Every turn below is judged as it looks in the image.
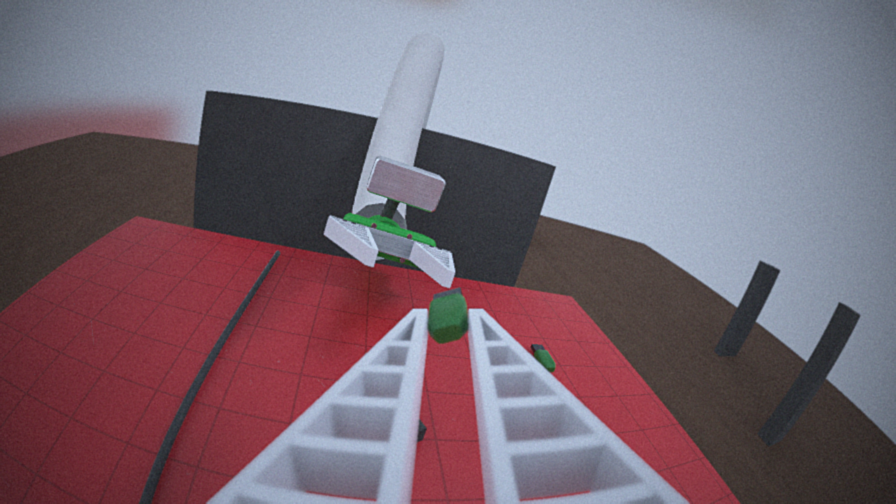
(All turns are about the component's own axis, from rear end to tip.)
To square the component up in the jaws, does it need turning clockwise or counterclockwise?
Clockwise

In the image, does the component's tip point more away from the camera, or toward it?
Away
